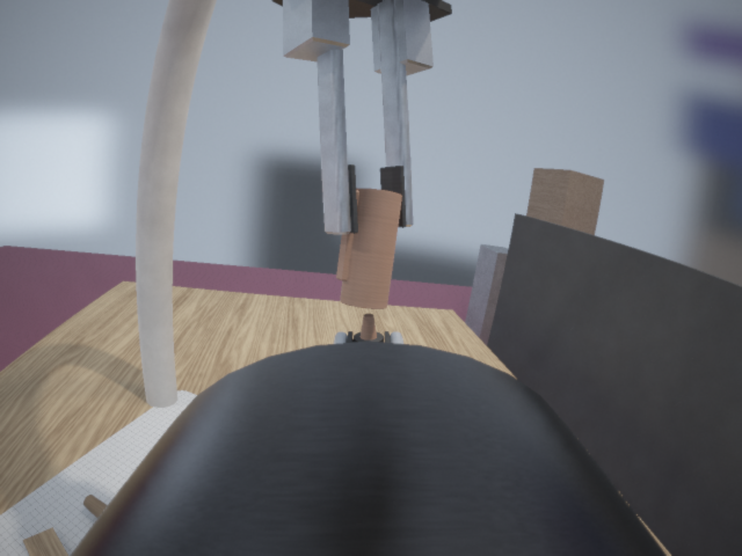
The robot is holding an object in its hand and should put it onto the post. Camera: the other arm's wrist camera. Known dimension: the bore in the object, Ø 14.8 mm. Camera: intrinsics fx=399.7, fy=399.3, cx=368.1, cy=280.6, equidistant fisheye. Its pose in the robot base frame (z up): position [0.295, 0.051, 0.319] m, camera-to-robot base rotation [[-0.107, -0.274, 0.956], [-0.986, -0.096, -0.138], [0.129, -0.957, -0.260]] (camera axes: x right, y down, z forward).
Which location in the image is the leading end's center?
x=363, y=304

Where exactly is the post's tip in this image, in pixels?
x=368, y=315

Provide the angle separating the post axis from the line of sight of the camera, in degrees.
69.5 degrees

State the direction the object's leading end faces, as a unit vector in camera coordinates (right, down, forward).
[-0.13, 0.99, 0.08]

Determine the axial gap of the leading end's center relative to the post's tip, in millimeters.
5.8 mm

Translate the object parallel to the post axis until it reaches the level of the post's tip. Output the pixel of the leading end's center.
x=363, y=318

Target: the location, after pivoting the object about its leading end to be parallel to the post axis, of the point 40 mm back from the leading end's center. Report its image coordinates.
x=363, y=199

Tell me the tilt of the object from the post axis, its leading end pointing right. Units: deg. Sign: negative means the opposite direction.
-7.5

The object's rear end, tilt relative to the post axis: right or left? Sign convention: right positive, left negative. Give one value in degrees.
7.5

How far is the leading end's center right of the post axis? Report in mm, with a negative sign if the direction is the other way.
-2.0

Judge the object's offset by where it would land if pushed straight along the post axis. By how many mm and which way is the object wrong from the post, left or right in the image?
2.0 mm left

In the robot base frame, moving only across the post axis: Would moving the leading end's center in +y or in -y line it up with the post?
-y

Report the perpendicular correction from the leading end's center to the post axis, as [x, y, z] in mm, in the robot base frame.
[3.8, -2.4, 0.3]

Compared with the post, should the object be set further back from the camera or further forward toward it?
Further back

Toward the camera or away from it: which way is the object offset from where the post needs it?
Toward

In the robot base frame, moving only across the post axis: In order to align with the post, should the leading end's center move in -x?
No

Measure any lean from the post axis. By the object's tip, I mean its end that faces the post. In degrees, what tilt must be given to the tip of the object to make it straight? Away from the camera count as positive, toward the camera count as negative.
+10.8°

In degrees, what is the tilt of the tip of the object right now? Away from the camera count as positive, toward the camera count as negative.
-10.8°

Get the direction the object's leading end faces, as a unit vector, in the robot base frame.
[-0.18, 0.02, -0.98]
